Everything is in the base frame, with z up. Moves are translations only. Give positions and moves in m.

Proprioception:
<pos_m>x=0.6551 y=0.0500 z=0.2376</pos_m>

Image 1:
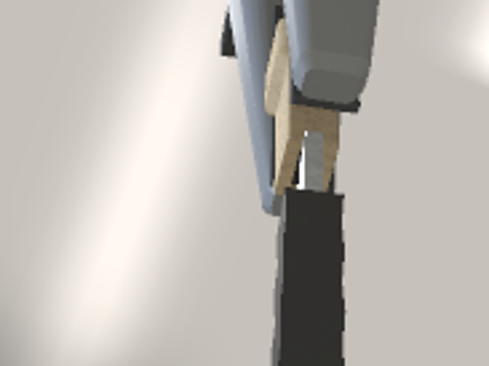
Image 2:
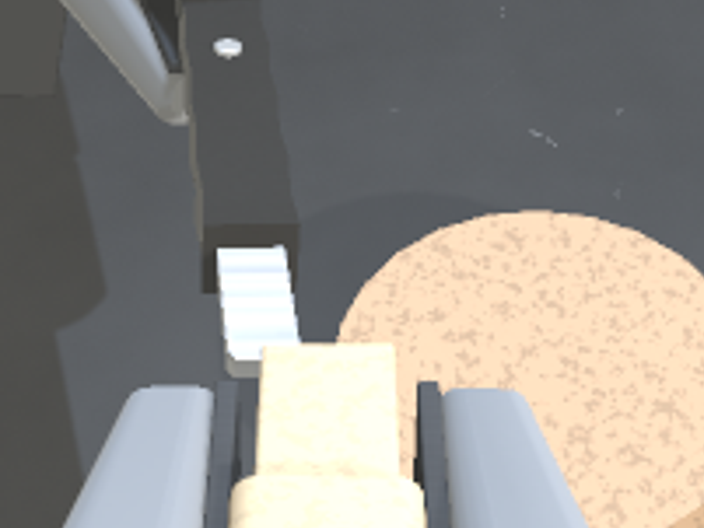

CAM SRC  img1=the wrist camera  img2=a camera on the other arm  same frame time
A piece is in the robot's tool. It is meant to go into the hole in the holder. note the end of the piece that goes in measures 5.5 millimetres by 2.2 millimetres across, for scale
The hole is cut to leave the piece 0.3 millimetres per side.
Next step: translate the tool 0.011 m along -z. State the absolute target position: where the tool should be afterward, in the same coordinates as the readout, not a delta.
x=0.6551 y=0.0500 z=0.2266
